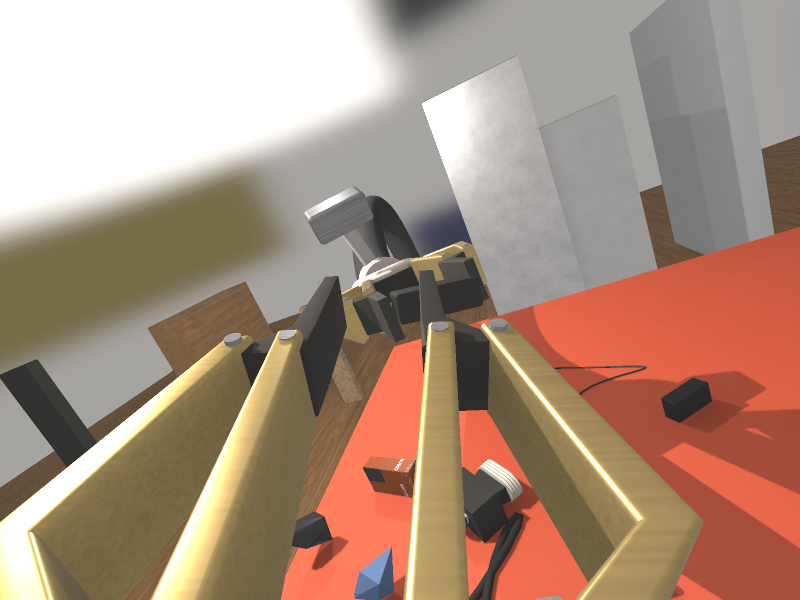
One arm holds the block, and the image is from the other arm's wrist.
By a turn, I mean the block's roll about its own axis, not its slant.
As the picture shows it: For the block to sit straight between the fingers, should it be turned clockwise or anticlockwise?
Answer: anticlockwise
